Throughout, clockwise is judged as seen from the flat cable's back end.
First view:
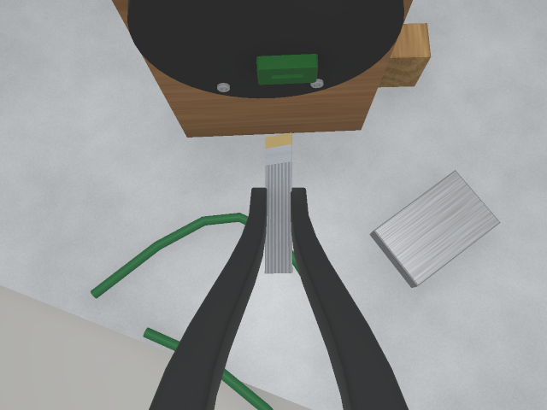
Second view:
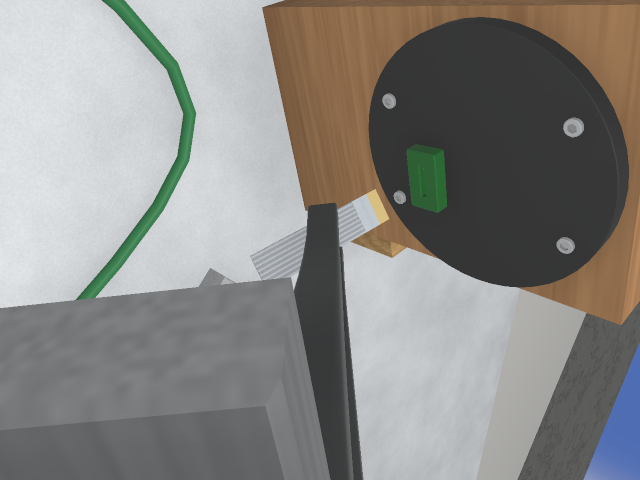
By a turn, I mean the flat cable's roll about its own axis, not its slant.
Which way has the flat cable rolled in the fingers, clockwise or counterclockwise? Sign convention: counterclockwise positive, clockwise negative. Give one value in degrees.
29
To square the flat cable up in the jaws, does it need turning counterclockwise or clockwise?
Clockwise
